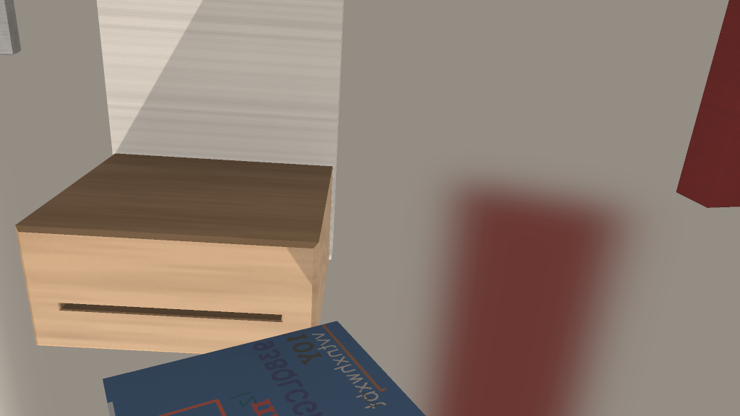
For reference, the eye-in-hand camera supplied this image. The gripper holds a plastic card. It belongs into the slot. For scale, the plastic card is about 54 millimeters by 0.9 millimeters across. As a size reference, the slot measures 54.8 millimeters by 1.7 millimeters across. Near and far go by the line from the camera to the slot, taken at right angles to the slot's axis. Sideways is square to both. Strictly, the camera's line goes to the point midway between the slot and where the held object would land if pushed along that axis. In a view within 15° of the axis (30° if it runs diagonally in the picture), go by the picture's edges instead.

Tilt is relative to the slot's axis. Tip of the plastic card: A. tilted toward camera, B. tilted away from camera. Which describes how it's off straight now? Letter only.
B
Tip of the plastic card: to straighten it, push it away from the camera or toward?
Toward
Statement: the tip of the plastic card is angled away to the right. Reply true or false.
false
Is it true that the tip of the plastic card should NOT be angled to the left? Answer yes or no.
yes
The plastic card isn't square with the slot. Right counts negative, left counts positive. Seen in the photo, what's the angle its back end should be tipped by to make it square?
25°
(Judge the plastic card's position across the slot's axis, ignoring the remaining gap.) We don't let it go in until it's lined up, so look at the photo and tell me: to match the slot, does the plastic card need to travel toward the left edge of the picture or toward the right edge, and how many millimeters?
Toward the left edge, 16 mm
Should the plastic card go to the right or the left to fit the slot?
It should go to the left.
